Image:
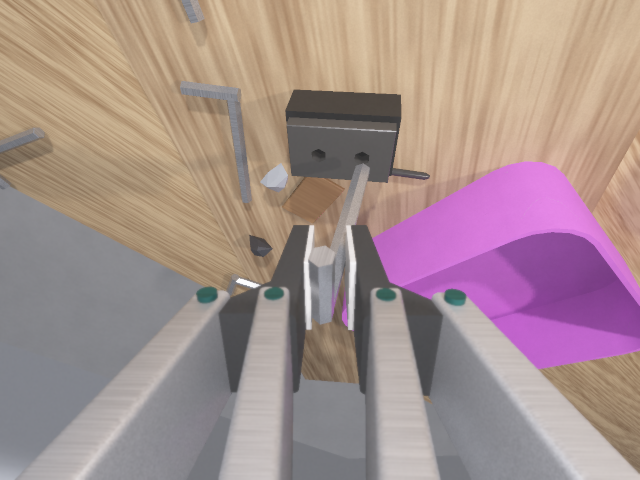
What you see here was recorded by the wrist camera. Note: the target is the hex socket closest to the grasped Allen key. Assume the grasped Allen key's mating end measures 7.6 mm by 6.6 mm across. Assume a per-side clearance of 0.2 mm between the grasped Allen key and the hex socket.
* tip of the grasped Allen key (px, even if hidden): (362, 169)
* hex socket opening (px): (361, 158)
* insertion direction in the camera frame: [0.14, -0.75, 0.65]
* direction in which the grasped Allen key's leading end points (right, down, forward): [0.25, -0.72, 0.65]
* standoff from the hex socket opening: 10.3 mm
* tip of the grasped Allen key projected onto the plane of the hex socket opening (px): (363, 156)

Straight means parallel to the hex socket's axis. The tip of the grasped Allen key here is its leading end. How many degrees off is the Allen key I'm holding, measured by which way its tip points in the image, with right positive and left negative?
7°

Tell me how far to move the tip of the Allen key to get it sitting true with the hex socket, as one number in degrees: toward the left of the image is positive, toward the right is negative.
7°

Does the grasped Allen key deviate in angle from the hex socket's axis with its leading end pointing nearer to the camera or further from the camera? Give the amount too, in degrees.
1° further

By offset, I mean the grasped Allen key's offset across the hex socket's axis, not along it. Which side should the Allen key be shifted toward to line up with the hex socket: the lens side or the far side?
the far side

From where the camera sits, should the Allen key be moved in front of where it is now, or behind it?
behind
